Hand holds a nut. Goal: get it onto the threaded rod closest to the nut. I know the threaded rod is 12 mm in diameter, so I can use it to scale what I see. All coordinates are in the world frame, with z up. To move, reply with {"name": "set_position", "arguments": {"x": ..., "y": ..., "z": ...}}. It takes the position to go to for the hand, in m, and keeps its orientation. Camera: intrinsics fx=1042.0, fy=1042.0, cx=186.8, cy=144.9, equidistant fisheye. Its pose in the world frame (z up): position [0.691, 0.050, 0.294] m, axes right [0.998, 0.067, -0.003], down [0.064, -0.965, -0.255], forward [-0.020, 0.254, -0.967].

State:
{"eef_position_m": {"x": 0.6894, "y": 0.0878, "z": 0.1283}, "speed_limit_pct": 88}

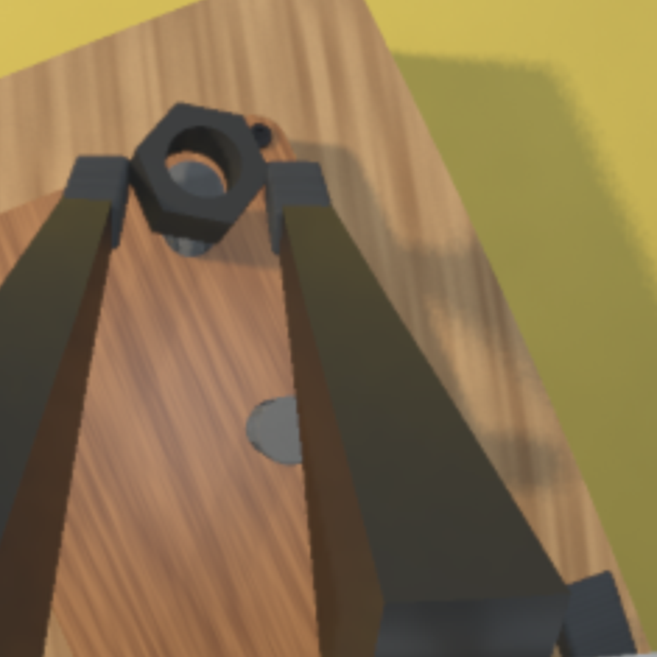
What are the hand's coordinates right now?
{"x": 0.6894, "y": 0.0878, "z": 0.1283}
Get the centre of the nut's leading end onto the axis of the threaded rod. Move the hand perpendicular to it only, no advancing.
{"name": "set_position", "arguments": {"x": 0.6894, "y": 0.0878, "z": 0.1283}}
